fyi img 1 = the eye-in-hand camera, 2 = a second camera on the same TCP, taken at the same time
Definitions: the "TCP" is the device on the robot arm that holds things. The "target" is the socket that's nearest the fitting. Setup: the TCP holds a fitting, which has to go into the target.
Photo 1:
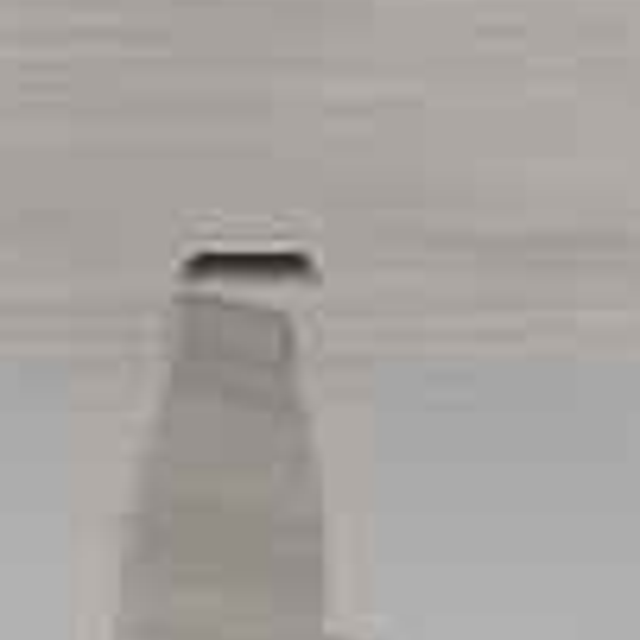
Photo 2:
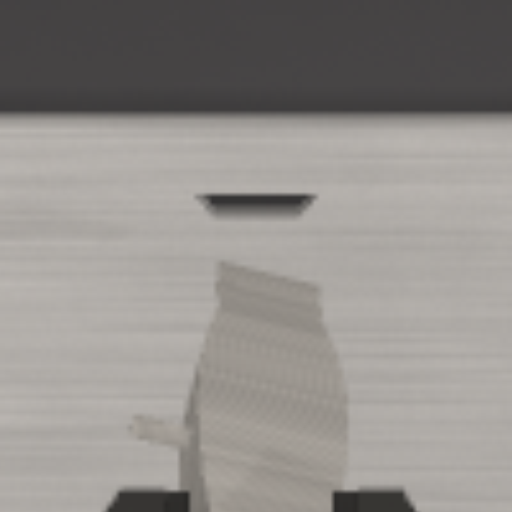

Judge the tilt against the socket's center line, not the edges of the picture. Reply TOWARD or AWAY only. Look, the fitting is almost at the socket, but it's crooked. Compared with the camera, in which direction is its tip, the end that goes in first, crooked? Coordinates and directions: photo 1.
TOWARD
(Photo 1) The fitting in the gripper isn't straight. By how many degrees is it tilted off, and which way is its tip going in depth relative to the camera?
7°, tip toward the camera
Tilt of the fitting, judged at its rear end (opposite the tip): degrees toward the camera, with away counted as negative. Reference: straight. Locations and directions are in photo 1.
-7°
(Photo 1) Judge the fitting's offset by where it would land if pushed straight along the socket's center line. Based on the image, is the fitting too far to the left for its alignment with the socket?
Yes
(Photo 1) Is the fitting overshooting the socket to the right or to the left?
left
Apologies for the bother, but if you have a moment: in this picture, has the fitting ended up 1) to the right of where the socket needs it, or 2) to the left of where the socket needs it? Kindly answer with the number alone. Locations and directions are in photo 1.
2
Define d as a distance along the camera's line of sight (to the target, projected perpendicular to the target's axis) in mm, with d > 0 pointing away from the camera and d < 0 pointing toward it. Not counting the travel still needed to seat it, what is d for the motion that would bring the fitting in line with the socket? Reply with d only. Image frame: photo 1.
2
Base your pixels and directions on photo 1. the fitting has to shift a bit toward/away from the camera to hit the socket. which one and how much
away, 2 mm
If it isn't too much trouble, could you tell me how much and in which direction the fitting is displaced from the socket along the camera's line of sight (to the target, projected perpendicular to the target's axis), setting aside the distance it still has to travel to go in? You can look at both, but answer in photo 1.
2 mm toward the camera
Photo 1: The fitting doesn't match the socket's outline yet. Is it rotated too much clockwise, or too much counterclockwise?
It's rotated too much clockwise.
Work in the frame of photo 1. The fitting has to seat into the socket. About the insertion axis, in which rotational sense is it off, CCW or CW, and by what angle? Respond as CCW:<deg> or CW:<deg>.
CW:15
